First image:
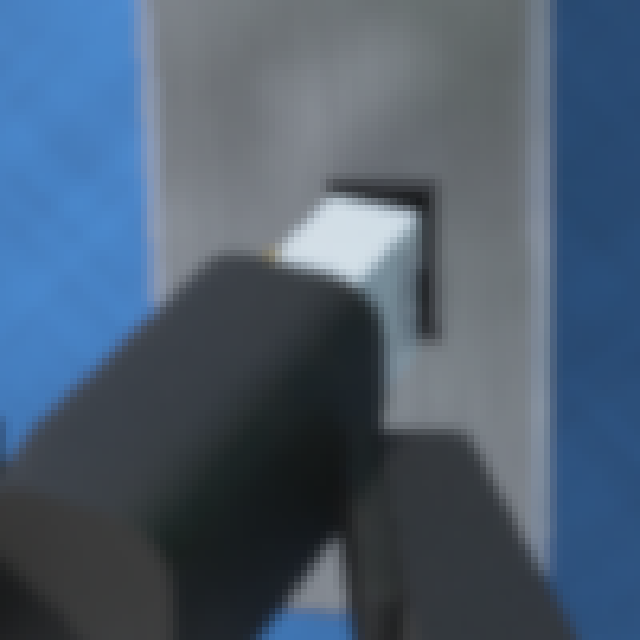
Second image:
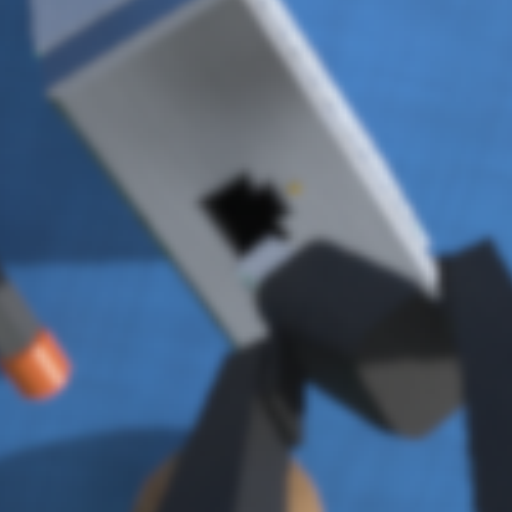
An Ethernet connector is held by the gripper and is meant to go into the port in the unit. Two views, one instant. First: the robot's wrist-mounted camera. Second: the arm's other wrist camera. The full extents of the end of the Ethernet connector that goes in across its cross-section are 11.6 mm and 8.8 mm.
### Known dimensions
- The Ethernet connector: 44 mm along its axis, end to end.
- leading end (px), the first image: (376, 275)
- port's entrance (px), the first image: (383, 262)
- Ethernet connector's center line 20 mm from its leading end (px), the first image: (259, 408)
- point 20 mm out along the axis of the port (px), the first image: (368, 362)
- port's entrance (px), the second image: (244, 219)
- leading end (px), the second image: (272, 285)
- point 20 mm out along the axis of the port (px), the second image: (267, 287)
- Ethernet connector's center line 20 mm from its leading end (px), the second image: (331, 318)
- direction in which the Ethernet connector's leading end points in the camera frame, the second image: [-0.43, -0.03, 0.90]
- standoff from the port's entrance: 13.4 mm
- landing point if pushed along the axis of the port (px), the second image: (257, 239)
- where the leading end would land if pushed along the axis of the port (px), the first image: (385, 215)
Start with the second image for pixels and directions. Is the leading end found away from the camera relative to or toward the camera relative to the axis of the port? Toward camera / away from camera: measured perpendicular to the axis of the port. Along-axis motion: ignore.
away
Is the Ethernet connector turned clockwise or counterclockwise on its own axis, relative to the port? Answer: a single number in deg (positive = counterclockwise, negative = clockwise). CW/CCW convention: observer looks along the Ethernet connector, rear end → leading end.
-3
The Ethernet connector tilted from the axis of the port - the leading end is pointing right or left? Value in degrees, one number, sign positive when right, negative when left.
-17
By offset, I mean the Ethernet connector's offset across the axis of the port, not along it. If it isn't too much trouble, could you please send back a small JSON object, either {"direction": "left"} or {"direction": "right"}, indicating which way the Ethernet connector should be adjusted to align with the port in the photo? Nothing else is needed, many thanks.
{"direction": "left"}
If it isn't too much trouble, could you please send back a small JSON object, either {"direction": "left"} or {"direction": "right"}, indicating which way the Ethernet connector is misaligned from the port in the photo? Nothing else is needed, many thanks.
{"direction": "right"}
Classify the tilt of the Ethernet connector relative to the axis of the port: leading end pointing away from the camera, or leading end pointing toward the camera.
away
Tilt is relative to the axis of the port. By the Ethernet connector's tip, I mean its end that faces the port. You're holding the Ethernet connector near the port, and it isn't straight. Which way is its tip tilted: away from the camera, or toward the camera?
away
